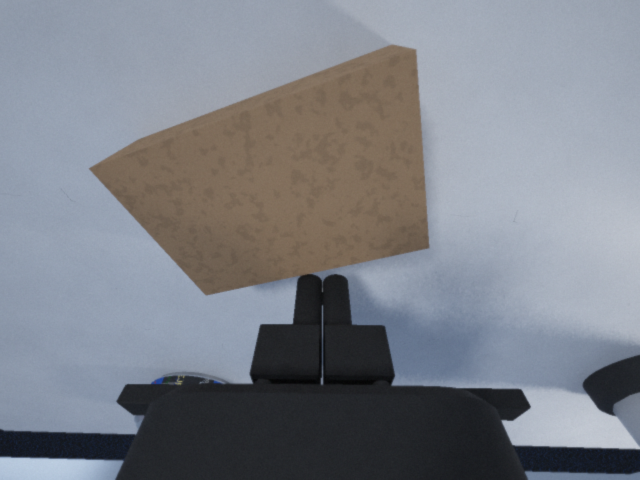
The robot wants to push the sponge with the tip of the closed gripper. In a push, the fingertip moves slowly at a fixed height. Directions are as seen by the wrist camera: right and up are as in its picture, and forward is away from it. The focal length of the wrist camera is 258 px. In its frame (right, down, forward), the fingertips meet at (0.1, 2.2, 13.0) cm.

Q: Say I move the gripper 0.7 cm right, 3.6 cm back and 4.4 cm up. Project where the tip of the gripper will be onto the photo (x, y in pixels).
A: (341, 178)

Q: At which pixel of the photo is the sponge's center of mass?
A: (281, 193)

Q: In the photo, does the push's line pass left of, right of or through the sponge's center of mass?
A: Right of it

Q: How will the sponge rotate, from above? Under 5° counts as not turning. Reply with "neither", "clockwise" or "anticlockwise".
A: anticlockwise
